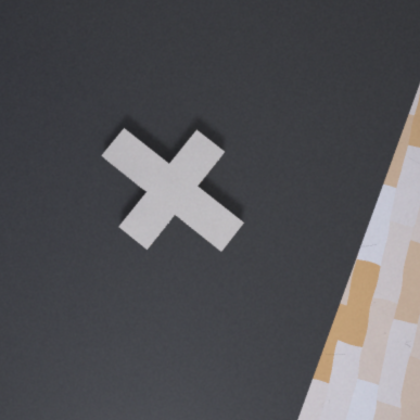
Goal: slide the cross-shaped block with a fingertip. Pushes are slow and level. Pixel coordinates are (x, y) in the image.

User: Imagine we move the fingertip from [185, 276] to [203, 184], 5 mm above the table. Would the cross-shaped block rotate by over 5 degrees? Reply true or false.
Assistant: true
